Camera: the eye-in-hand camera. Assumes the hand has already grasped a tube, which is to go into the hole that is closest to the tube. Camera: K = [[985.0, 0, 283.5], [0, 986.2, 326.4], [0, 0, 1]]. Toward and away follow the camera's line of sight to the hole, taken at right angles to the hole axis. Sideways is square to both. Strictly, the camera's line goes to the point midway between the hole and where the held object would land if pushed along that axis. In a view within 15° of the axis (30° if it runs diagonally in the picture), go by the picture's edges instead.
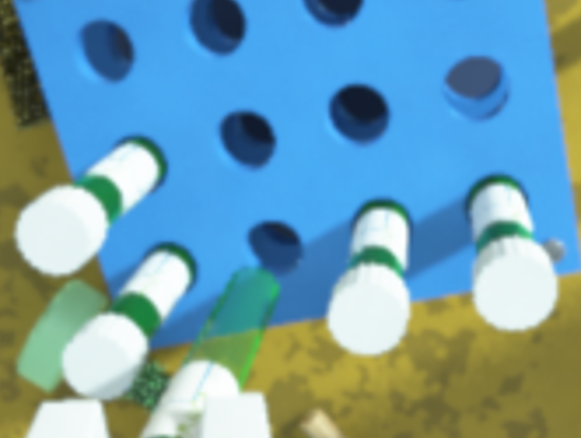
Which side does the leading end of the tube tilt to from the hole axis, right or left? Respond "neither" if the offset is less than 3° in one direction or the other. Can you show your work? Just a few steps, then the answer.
Leading end at [253, 289]
50 mm back along its center line: [196, 409]
If it were straight, that would be at [196, 409]
The difference has a component of 0.0 px right
At about 6.89 px/mm, that's 0.0 / 6.89 = 0.0 mm
Its back end leans asin(0.0 / 50) = 0° that way
Answer: neither

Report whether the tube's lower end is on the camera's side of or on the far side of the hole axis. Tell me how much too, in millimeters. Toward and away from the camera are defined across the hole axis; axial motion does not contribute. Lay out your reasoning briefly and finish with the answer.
Leading end at [253, 289], hole at [273, 249]
Gap along the axis ≈ 21.7 mm
Pushed straight in, it lands at [270, 253]
Its miss has a component of 5.1 px away from the camera
Scale that way ≈ 4.45 px/mm
Offset = 5.1 / 4.45 = 1.1 mm
Answer: Far side, 1.1 mm
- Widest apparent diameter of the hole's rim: 61 px
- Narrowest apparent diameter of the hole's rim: 57 px
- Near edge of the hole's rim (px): [285, 223]
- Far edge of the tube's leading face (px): [244, 308]
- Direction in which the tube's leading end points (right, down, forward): [0.14, -0.38, 0.91]
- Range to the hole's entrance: 20.9 cm
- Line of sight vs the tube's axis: 23°
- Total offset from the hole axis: 1.1 mm
